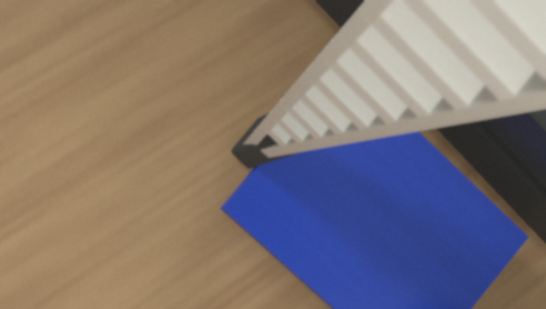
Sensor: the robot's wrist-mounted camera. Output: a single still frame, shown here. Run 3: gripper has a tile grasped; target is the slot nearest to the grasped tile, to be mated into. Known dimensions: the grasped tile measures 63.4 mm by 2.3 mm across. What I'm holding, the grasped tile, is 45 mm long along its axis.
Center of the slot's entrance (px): (474, 119)
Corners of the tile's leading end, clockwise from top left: (341, 64), (346, 61), (528, 235), (521, 235)
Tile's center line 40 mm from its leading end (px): (332, 279)
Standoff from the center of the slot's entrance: 9 mm
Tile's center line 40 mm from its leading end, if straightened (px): (345, 275)
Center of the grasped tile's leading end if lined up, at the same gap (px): (454, 146)
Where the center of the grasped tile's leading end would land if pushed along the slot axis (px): (455, 124)
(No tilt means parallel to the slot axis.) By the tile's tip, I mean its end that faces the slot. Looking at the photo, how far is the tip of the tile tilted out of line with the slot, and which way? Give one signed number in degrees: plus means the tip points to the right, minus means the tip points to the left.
3°
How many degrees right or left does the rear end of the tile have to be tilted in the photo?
3° right.
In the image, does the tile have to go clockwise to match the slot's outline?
Yes.
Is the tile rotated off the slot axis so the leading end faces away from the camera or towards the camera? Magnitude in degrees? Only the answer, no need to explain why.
Towards, 10°
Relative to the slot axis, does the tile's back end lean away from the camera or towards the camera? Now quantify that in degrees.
Away, 10°
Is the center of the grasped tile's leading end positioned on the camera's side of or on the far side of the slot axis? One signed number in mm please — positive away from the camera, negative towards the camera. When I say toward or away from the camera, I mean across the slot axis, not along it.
5
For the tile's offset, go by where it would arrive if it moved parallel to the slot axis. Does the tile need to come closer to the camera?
Yes.
